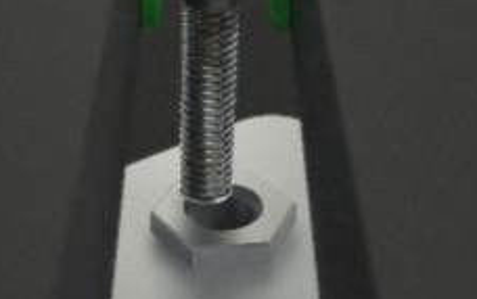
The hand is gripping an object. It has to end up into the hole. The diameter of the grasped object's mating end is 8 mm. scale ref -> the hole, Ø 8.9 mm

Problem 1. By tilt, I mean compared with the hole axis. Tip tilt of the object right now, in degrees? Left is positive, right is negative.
+1.6°
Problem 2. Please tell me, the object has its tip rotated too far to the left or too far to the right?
Too far to the left.
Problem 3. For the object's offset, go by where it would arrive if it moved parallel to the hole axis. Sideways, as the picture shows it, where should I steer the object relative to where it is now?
Further right
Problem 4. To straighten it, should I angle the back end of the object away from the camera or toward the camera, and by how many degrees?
Toward the camera, 4.2 degrees
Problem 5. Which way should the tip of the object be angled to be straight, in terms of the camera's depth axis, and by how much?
Away from the camera, 4.2°
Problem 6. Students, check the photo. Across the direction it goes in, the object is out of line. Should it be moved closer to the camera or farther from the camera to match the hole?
Closer
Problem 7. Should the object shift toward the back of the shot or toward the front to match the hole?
Toward the front
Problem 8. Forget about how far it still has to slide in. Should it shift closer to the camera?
Yes
